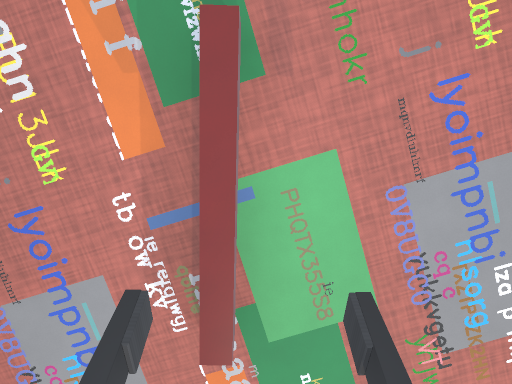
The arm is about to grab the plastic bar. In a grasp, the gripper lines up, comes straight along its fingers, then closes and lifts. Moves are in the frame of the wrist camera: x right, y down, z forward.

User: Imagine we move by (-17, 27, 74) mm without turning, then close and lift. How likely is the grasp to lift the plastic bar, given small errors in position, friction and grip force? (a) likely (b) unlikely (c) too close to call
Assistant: a

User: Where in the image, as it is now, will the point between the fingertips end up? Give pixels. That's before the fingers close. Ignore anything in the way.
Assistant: (220, 310)

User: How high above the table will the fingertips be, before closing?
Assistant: 26 mm
